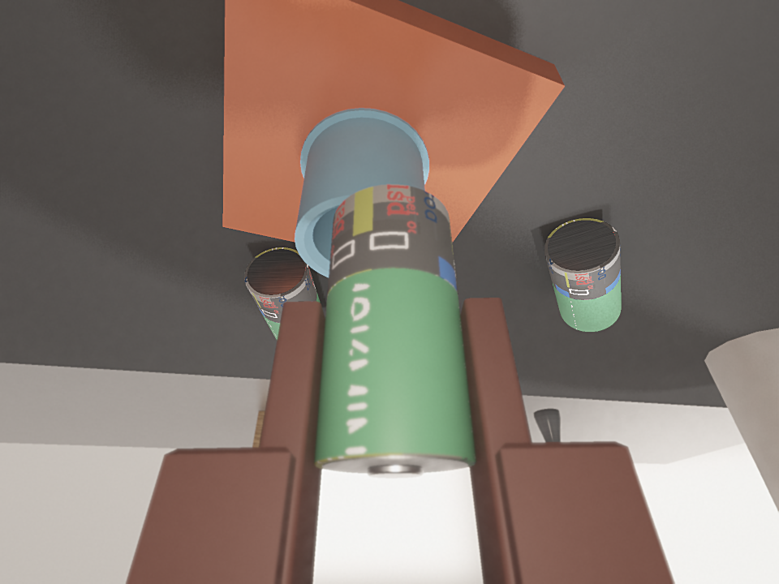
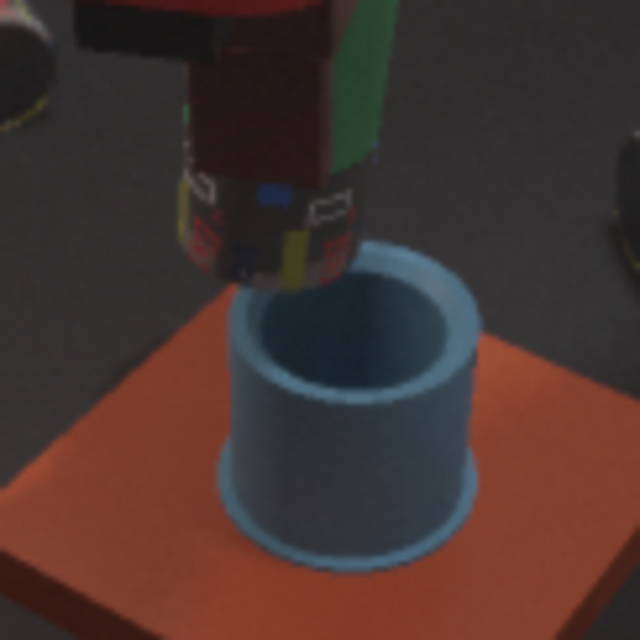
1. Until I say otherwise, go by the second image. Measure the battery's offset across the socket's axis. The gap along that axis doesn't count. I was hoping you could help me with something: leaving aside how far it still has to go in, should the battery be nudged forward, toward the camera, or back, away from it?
forward
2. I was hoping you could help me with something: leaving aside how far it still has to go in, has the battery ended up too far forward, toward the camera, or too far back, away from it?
back
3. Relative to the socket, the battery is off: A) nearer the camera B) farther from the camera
B
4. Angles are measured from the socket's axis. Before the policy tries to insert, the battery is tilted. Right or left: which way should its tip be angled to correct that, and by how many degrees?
Right, 5 degrees
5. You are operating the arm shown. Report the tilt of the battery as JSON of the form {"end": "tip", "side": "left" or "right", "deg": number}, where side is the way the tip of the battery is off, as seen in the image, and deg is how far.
{"end": "tip", "side": "left", "deg": 5}
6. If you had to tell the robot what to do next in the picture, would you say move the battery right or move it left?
I'd say move it right.
